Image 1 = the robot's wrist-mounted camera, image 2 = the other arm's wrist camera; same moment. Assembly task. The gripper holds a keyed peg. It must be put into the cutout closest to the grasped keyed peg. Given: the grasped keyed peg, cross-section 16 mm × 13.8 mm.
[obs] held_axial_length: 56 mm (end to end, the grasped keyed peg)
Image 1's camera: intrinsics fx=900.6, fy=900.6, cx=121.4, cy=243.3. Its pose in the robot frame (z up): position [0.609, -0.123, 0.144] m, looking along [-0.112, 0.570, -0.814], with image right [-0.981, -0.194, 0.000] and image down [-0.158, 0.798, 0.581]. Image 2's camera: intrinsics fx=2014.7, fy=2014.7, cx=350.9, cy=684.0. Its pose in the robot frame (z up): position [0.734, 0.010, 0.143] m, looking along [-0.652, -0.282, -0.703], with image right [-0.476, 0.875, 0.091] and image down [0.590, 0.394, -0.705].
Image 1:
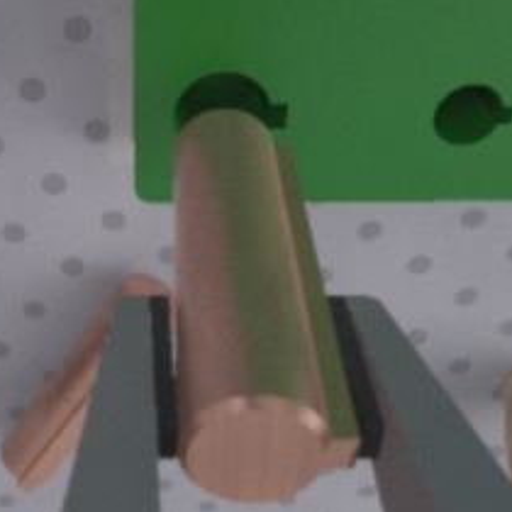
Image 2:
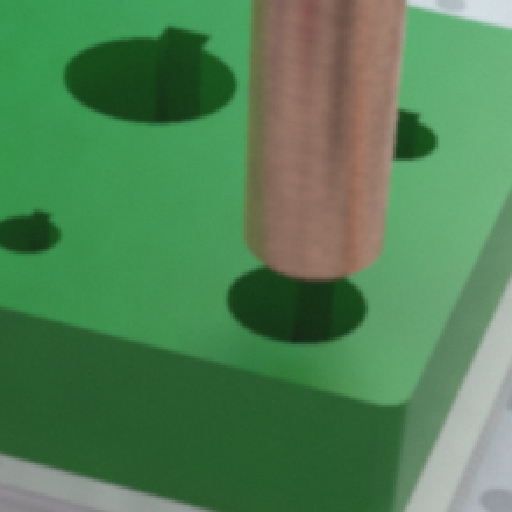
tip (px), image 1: (222, 151)
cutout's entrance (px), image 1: (222, 116)
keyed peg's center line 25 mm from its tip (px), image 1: (233, 256)
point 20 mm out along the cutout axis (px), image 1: (237, 190)
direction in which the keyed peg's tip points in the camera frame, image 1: [0.04, -0.57, 0.82]
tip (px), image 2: (313, 243)
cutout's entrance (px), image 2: (297, 302)
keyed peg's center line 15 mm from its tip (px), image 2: (322, 106)
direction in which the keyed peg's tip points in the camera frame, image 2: [-0.07, 0.68, 0.73]
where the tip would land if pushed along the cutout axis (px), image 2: (307, 309)
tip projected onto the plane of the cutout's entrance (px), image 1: (218, 125)
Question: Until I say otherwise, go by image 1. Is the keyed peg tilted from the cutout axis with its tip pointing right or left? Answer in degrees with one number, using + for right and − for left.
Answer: +2
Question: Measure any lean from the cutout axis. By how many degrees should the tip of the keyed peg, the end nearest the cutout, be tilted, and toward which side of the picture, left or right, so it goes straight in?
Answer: 2° to the left
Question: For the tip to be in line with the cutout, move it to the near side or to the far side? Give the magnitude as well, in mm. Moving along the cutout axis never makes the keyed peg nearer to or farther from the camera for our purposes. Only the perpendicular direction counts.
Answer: 1.2 mm to the near side
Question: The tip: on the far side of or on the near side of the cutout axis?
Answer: far side
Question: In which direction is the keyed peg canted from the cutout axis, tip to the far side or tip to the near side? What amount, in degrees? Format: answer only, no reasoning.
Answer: 1° to the far side
